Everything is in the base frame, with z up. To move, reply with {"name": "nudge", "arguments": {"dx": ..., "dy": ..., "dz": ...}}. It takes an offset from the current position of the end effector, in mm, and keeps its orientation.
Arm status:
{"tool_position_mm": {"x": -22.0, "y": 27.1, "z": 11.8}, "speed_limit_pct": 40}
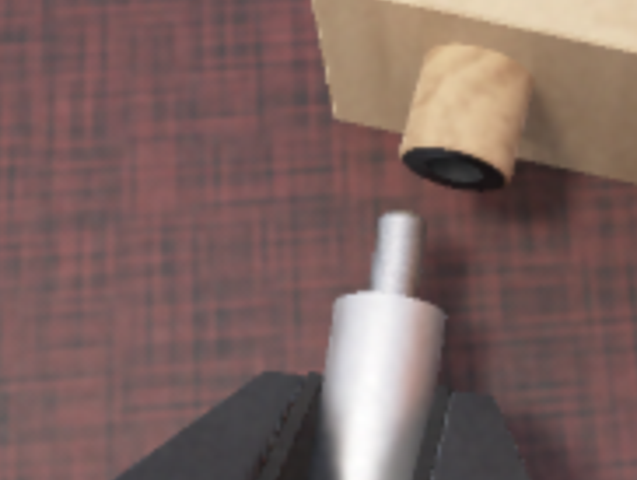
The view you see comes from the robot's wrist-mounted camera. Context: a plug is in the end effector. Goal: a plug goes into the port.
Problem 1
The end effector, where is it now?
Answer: {"x": -22.0, "y": 27.1, "z": 11.8}
